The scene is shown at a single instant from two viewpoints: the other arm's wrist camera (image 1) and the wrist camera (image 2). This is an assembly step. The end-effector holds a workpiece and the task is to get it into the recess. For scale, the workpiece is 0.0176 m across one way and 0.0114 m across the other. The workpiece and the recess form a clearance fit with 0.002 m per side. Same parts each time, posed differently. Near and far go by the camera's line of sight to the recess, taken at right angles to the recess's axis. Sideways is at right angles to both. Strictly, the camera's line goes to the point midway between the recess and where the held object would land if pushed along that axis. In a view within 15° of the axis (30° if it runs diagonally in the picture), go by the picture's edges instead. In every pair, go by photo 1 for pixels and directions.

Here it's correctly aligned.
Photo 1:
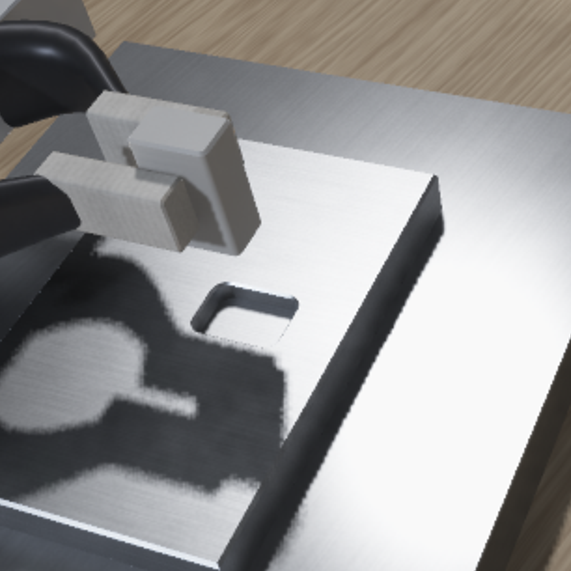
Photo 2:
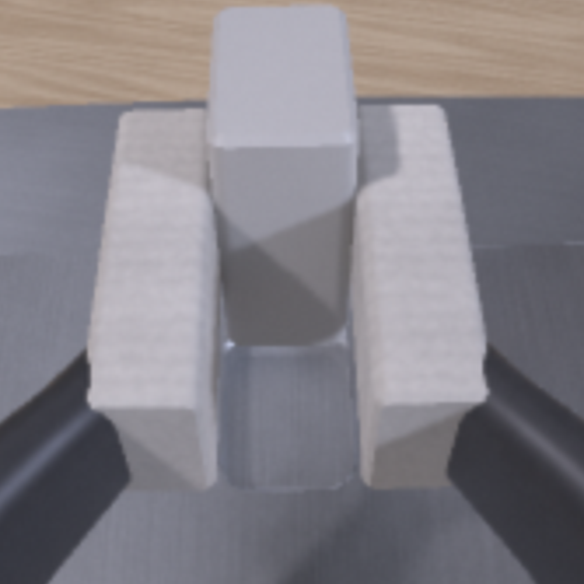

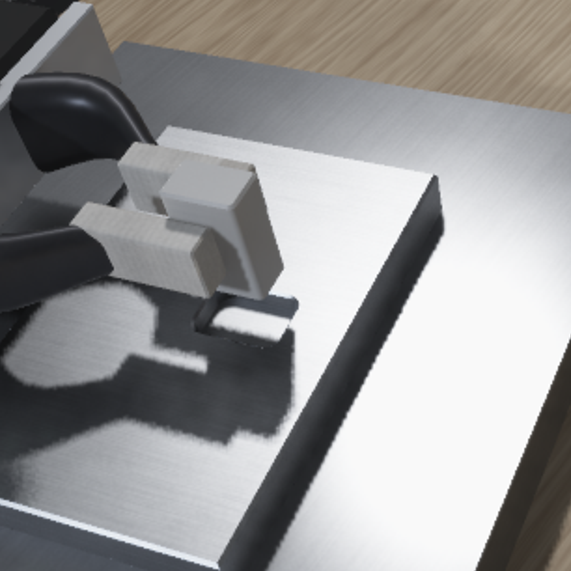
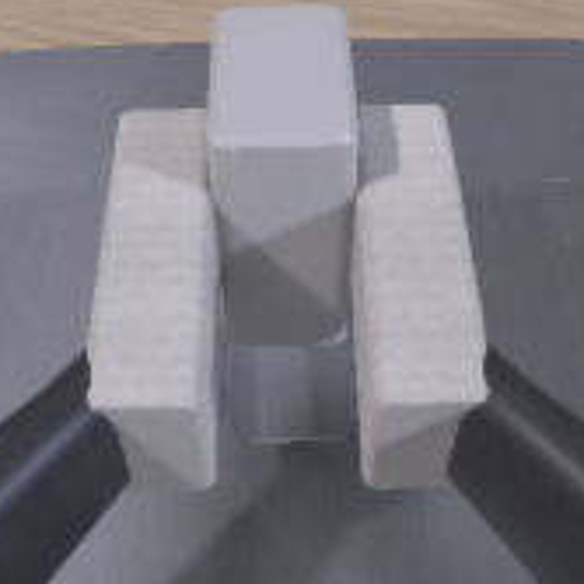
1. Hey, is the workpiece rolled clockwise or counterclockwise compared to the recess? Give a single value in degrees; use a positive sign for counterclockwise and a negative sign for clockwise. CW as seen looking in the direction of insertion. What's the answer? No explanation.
0
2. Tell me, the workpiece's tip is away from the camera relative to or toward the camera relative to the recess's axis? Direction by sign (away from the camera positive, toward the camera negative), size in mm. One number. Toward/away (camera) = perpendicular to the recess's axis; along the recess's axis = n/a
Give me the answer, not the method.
0.2
